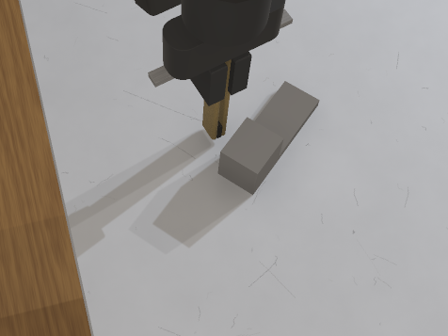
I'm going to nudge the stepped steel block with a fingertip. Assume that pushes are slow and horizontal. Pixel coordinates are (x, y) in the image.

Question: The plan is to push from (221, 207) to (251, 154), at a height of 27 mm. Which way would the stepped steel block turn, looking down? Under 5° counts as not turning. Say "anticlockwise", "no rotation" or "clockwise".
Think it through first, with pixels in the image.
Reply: In the image, it goes mostly up.
The center of mass is at (259, 145). Projected to the push's height, it's at (260, 139).
The push's line passes through the center of mass.
Pushing up, through the center of mass, slides it with almost no turn.
Answer: no rotation
